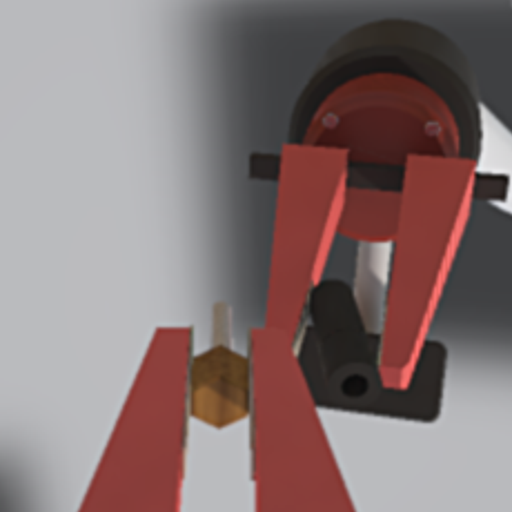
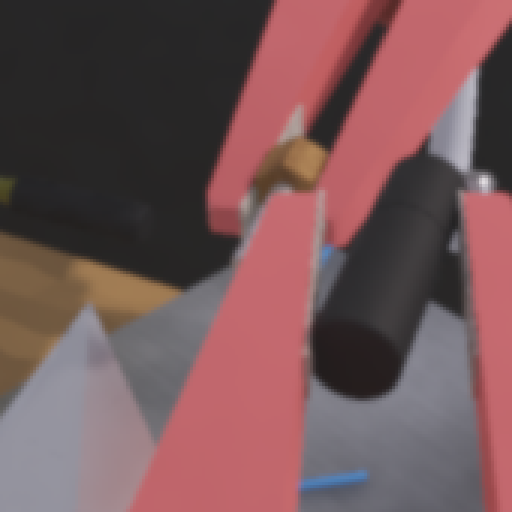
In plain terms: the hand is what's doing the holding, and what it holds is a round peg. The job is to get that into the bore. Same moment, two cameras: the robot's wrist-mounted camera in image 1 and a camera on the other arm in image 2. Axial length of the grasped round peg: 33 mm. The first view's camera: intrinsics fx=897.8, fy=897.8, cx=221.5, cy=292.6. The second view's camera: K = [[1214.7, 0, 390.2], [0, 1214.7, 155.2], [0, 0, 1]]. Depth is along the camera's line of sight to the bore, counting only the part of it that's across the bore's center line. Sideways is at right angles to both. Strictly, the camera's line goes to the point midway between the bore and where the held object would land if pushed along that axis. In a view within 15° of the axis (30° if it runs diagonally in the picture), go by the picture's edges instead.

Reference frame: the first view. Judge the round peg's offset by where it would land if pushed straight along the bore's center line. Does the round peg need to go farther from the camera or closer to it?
Farther from the camera, by 24 mm.

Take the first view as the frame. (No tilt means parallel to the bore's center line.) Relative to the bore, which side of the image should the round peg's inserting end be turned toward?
Left

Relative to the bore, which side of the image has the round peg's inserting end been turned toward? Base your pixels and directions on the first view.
Right

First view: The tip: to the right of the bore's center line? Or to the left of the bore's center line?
Left

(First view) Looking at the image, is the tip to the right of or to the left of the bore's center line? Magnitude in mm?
25 mm left
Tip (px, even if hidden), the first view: [221, 310]
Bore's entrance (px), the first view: [355, 386]
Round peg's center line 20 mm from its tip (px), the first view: [220, 364]
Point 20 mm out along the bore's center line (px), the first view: [370, 442]
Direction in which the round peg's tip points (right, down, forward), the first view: [0.01, -0.49, 0.87]
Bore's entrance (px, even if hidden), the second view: [427, 188]
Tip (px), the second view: [244, 267]
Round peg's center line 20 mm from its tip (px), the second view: [280, 199]
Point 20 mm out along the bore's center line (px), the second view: [454, 125]
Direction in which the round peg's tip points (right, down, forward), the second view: [-0.22, 0.51, -0.83]
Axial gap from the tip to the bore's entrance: 0 mm
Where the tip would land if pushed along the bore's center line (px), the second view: [243, 268]
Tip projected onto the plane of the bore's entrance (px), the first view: [221, 309]

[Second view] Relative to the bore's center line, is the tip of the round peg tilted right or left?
Right

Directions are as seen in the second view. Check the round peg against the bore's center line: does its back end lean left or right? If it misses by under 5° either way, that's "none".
none
